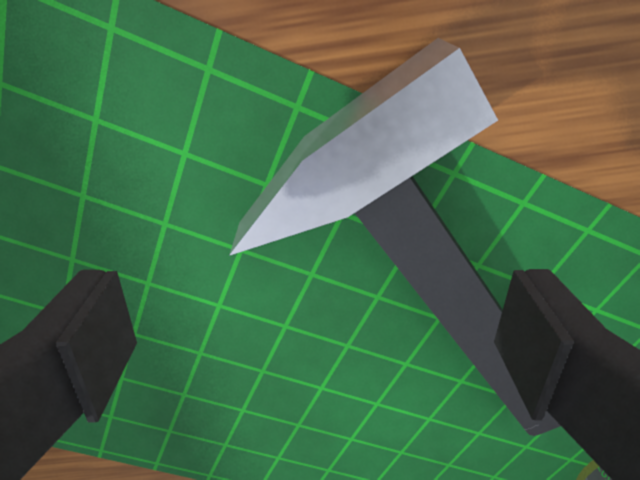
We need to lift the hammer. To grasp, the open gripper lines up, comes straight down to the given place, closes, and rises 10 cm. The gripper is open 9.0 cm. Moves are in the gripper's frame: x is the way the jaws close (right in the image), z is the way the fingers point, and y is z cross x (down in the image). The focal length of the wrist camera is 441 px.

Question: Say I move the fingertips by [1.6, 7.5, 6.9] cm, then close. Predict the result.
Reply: A finger hits the hammer on the way in.
